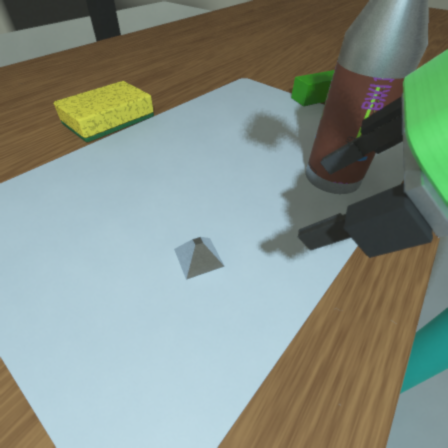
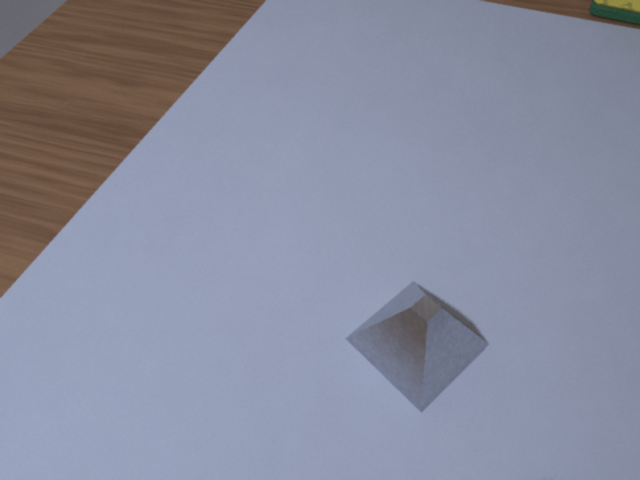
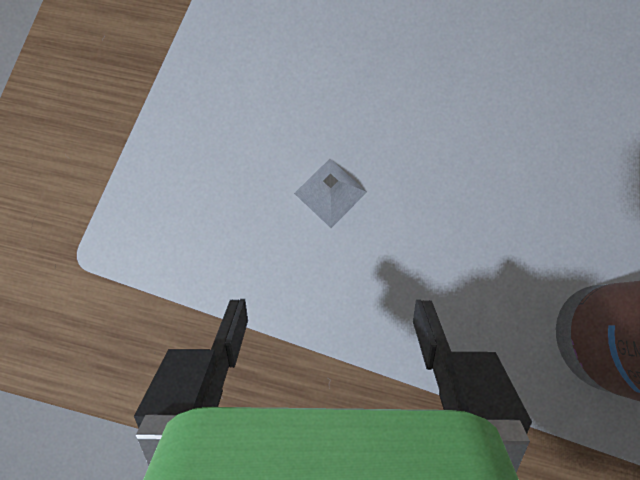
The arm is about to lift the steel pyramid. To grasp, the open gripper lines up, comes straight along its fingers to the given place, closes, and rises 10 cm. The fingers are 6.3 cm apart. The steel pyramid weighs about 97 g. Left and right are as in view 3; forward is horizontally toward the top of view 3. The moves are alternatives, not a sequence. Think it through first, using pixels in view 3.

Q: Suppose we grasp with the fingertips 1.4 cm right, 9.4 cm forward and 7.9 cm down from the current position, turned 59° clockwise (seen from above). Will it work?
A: Open fingertips: (326, 121) and (378, 201)
Their height above the table: 2.2 cm
Way in: clear.
Between the pads: nothing. They close 0.4 cm to the side of it.
Answer: No

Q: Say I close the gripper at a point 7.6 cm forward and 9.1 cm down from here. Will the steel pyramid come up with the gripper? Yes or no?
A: Open fingertips: (282, 192) and (378, 192)
Their height above the table: 1.0 cm
Way in: clear.
The fingers overlap it by 1.2 cm from their tips.
They meet a corner or a slope.
That's too steep for friction to hold.
Answer: No
